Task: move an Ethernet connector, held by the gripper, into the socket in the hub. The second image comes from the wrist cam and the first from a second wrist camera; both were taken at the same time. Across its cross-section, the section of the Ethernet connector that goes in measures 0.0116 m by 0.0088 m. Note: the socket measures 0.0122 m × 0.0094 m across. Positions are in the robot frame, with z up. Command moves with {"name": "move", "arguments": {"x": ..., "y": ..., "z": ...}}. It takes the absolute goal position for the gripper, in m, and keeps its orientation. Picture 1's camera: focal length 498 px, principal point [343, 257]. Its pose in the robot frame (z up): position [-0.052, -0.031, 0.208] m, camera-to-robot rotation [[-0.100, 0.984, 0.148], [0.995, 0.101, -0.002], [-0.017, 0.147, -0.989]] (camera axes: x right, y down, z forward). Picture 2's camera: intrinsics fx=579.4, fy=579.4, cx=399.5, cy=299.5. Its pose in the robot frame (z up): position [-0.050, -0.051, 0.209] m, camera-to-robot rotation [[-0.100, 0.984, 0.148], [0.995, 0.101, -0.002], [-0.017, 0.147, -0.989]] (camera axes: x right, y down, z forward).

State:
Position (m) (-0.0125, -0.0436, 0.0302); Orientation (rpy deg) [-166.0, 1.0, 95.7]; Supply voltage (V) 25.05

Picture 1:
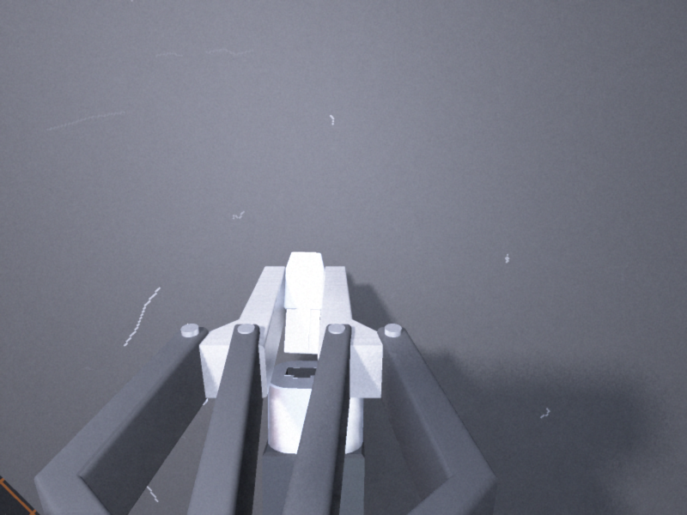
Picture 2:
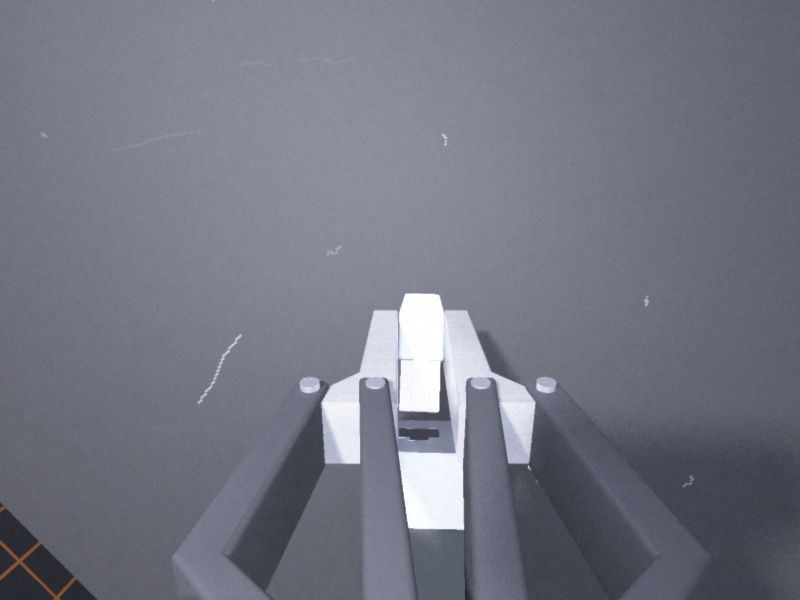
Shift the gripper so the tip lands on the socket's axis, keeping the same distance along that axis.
{"name": "move", "arguments": {"x": -0.0125, "y": -0.0433, "z": 0.0266}}
